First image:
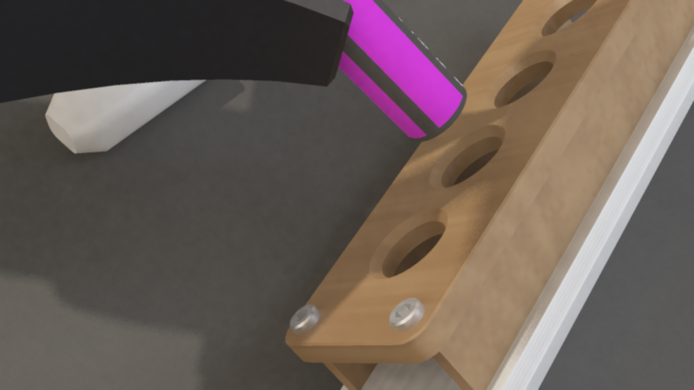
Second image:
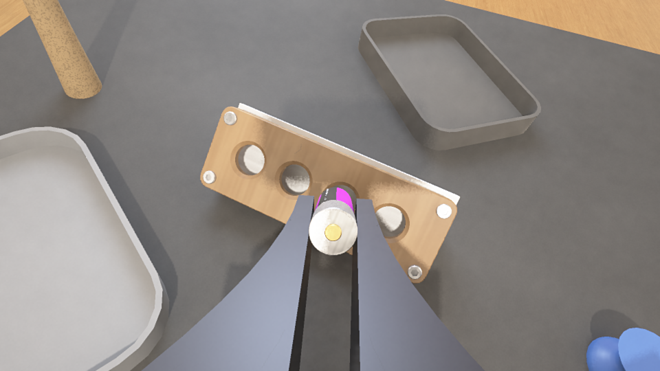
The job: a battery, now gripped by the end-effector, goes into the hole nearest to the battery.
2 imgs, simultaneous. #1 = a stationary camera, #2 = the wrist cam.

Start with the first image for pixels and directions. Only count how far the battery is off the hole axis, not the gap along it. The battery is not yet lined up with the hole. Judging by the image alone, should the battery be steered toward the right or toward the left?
Toward the left
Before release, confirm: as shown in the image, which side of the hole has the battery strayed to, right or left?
Right
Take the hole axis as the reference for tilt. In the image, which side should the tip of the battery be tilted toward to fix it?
Left
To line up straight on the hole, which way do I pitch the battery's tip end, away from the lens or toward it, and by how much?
Toward the lens, 8°
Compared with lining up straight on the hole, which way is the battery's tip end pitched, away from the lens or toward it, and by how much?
Away from the lens, 8°
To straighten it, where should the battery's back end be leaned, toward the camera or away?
It should be leaned away from the camera.
